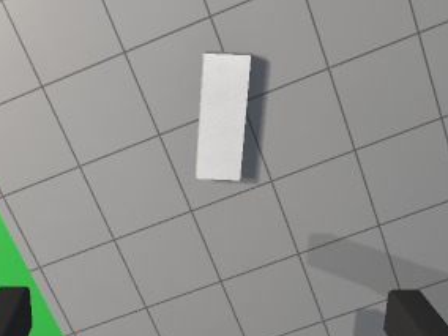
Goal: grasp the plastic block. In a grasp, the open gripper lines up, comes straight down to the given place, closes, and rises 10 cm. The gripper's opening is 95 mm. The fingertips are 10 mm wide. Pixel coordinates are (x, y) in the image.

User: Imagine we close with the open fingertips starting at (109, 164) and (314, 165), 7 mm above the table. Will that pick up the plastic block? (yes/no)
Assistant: yes
